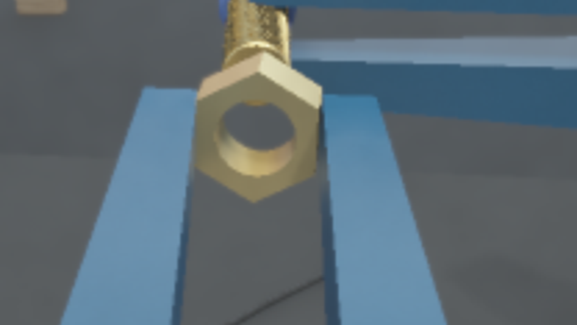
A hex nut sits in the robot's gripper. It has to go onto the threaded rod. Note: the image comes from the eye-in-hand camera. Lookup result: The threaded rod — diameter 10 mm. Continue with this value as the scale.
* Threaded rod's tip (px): (256, 75)
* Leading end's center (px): (261, 115)
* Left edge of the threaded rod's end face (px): (222, 74)
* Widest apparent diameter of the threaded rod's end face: 68 px
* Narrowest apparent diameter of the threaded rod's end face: 63 px
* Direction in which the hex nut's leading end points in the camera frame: [0.09, -0.36, 0.93]
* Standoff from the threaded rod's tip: 8.3 mm
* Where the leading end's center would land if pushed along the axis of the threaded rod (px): (261, 93)
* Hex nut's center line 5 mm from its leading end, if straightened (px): (261, 129)

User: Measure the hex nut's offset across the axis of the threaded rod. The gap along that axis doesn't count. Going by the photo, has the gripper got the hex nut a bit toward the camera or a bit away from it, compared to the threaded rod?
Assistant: A bit away from the camera, 2.7 mm.

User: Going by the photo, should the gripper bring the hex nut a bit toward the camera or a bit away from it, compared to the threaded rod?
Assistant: A bit toward the camera, 2.7 mm.
